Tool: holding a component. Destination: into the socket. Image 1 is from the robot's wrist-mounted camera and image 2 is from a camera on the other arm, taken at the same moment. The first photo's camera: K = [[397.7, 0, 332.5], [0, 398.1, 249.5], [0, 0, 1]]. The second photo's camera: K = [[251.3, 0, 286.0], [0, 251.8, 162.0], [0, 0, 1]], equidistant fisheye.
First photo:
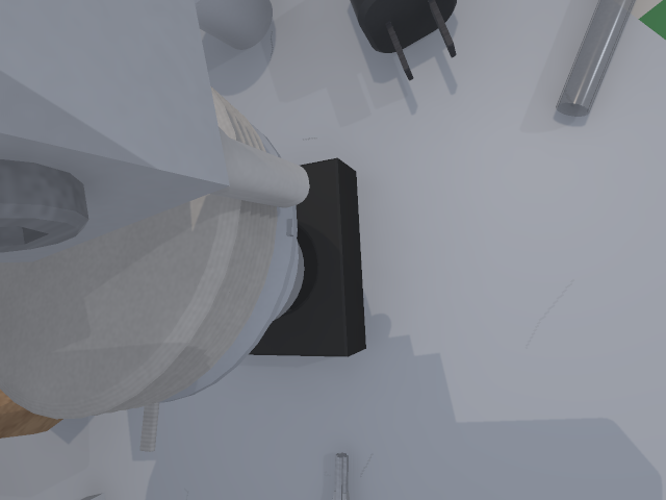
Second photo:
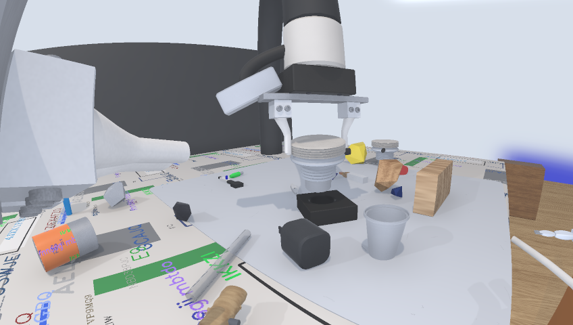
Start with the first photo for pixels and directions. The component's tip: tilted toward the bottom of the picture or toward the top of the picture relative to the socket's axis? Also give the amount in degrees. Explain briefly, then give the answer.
Tip at (259, 273)
30 mm back along its center line: (181, 250)
If it were straight, that would be at (175, 269)
The difference has a component of 20.0 px toward the top of the picture
At about 4.88 px/mm, that's 20.0 / 4.88 = 4.1 mm
Its rear end leans asin(4.1 / 30) = 8° that way, so its tip points toward the bottom of the picture
Final answer: Down, 8°
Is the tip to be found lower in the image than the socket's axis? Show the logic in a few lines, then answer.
Tip at (259, 273), socket at (274, 266)
Gap along the axis ≈ 13.7 mm
Pushed straight in, it lands at (285, 274)
Its miss has a component of 6.8 px toward the bottom of the picture
Scale that way ≈ 3.26 px/mm
Offset = 6.8 / 3.26 = 2.1 mm
Final answer: Yes
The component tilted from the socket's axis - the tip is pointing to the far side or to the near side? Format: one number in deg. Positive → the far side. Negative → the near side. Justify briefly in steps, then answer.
Tip at (259, 273)
30 mm back along its center line: (181, 250)
If it were straight, that would be at (175, 269)
The difference has a component of 2.9 px to the near side
At about 3.68 px/mm, that's 2.9 / 3.68 = 0.8 mm
Its rear end leans asin(0.8 / 30) = 2° that way, so its tip points to the far side
Final answer: 2
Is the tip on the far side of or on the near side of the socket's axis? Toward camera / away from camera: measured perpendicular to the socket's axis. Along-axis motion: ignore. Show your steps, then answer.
The first photo: tip at (259, 273), socket at (274, 266)
The second photo: tip at (318, 187), socket at (322, 199)
Let g be the gap along the axis, d the offset away from the first photo's camera, and s the offset downward in the first photo
s ≈ 2.1 mm
In the first photo it looks 3.9 mm out along the axis: 0.53 g + 0.85 d - 0.01 s = 3.9
In the second photo it looks 13.3 mm out along the axis: 0.94 g + 0.07 d + 0.33 s = 13.3
Solving: g = 13.7 mm, d = -3.9 mm
Final answer: Near side
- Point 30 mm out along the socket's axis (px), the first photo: (207, 262)
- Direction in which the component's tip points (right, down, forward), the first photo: [0.37, 0.21, 0.91]
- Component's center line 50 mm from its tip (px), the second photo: (317, 142)
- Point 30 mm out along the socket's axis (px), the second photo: (322, 172)
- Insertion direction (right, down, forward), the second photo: [0.04, 0.98, 0.19]
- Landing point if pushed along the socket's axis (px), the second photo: (318, 198)
